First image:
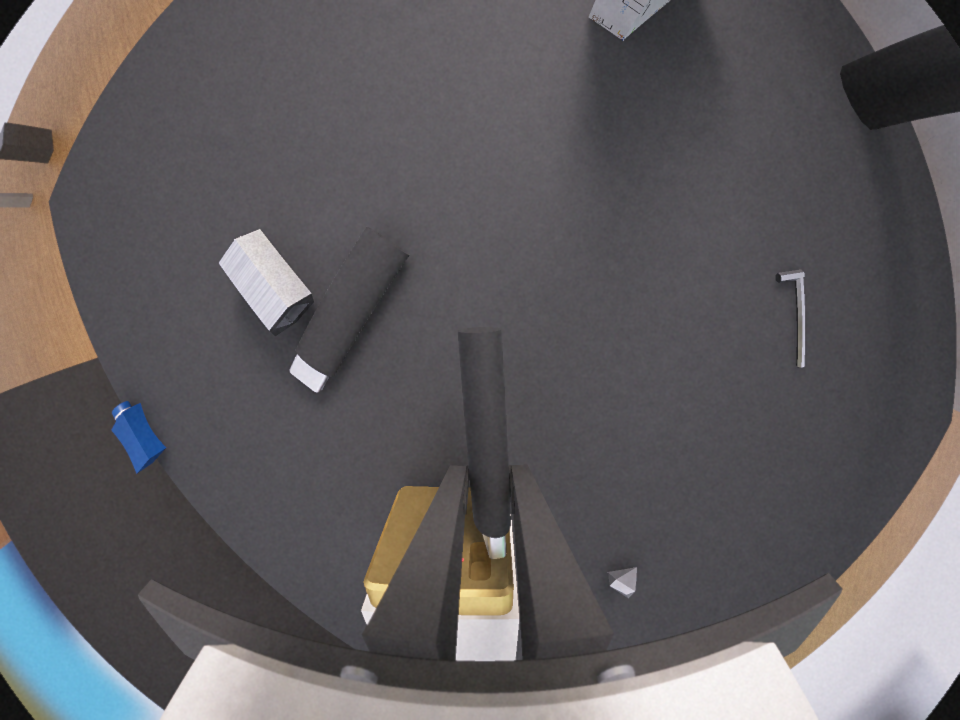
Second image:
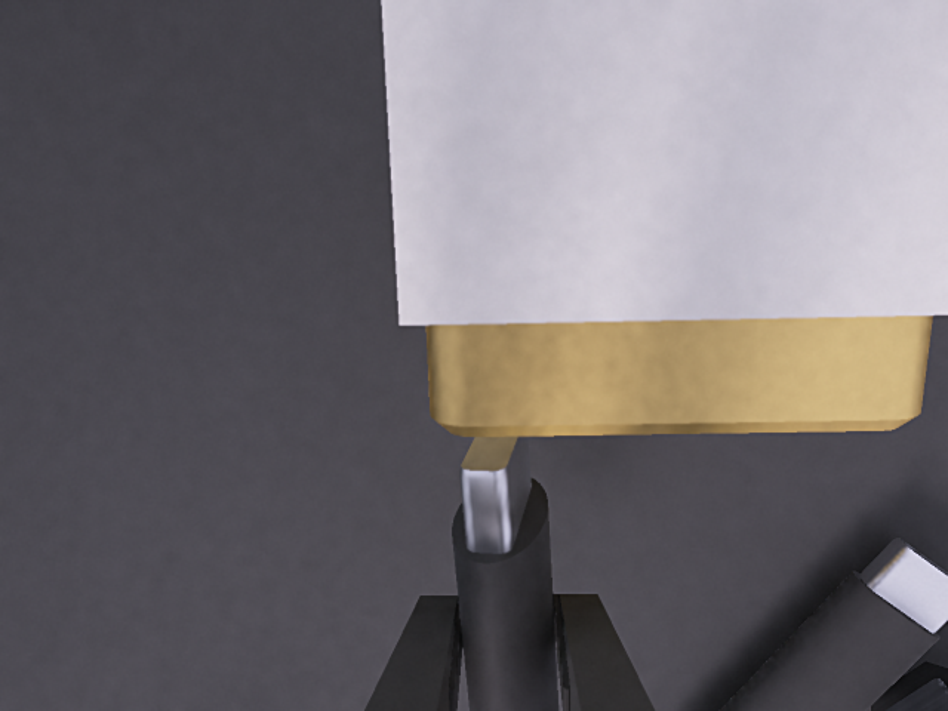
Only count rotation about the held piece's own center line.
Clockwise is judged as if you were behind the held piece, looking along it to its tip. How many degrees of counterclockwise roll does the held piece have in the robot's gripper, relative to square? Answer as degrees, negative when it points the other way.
11
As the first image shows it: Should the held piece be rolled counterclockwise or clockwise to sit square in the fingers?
clockwise
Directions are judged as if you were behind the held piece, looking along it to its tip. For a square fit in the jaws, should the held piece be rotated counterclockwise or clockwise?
clockwise
